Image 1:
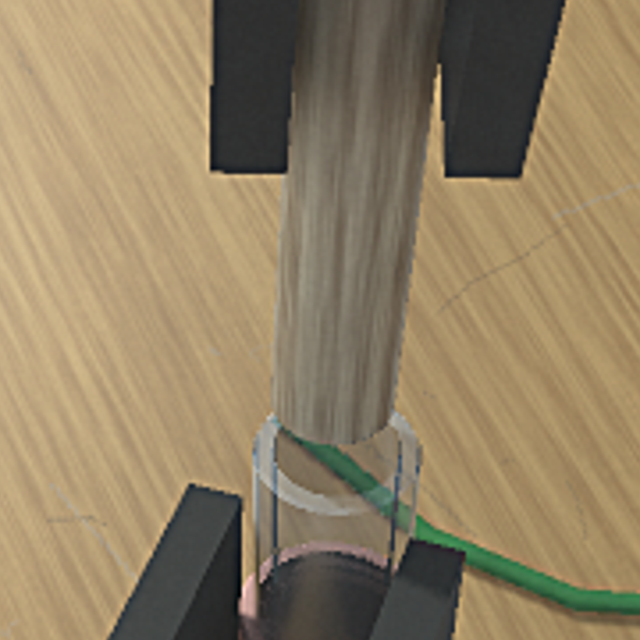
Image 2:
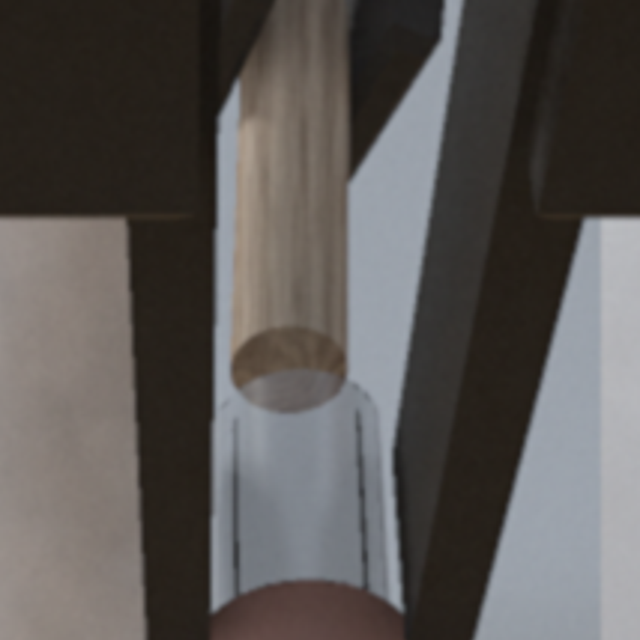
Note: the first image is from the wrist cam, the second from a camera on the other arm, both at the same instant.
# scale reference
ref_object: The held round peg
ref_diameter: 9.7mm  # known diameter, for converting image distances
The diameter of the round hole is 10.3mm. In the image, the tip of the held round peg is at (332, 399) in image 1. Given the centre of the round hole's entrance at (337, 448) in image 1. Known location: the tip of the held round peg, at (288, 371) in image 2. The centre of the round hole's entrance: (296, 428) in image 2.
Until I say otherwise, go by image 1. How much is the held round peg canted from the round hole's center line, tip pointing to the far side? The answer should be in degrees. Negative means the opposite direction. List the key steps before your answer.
Tip at (332, 399)
30 mm back along its center line: (361, 72)
If it were straight, that would be at (346, 66)
The difference has a component of 5.5 px to the near side
At about 9.22 px/mm, that's 5.5 / 9.22 = 0.6 mm
Its back end leans asin(0.6 / 30) = 1° that way, so its tip points to the far side
So: 1

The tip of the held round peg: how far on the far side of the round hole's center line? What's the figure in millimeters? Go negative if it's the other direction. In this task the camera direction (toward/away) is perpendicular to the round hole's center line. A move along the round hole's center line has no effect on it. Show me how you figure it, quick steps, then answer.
Image 1: tip at (332, 399), round hole at (337, 448)
Image 2: tip at (288, 371), round hole at (296, 428)
Let g be the gap along the axis, d the offset away from image 1's camera, and s the offset to the right in image 1
s ≈ -0.6 mm
In image 1 it looks 3.8 mm out along the axis: 0.69 g + 0.72 d = 3.8
In image 2 it looks 4.4 mm out along the axis: 0.75 g - 0.63 d - 0.23 s = 4.4
Solving: g = 5.6 mm, d = -0.1 mm
So: -0.1
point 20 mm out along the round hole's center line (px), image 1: (346, 253)
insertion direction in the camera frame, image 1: [0.02, 0.63, 0.78]
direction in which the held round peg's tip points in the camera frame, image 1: [-0.01, 0.61, 0.79]
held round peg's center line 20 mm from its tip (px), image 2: (292, 187)
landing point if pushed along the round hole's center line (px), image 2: (290, 426)
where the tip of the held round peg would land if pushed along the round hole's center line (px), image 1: (330, 449)
